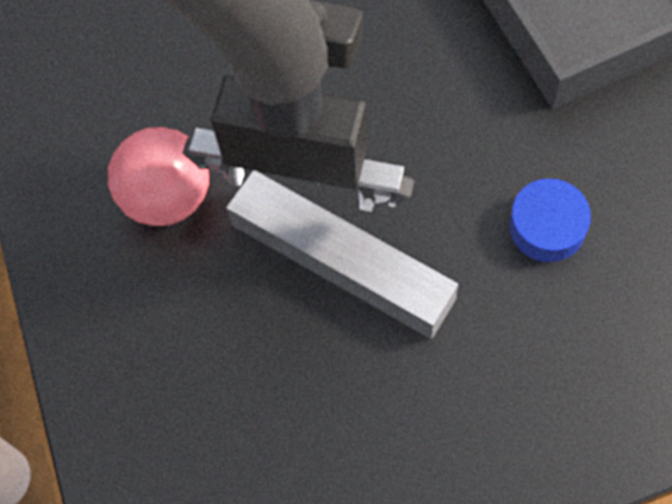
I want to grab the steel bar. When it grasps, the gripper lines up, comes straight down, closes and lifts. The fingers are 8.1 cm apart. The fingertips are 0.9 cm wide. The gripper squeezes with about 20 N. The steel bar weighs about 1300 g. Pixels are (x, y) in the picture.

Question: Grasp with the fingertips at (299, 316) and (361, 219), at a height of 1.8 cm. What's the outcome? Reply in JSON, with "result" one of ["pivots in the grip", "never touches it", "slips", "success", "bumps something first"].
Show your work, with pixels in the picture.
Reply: Way in: clear.
The fingers overlap it by 1.2 cm from their tips.
Width at the pads: 3.2 cm
Once gripped, the pads press on it head-on.
Weight: about 1300 g
Center of mass: (341, 253), 0.1 cm horizontally from the middle of where it's gripped
The pads can hold that.
Answer: {"result": "success"}
